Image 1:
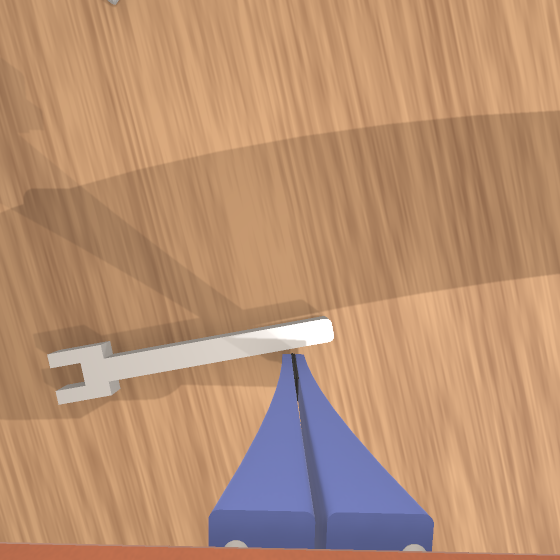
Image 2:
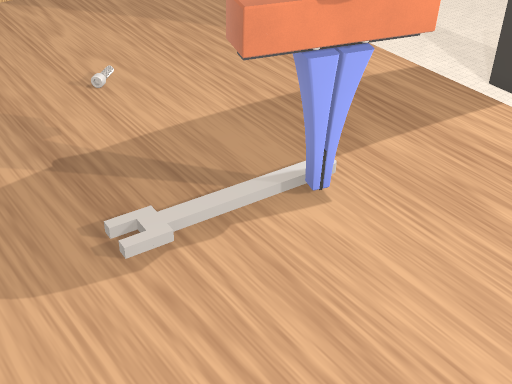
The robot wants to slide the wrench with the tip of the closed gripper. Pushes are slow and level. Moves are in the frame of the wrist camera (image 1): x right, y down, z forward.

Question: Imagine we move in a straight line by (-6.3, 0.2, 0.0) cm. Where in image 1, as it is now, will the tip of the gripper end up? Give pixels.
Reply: (196, 366)

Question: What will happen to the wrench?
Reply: It slides along with almost no turn.
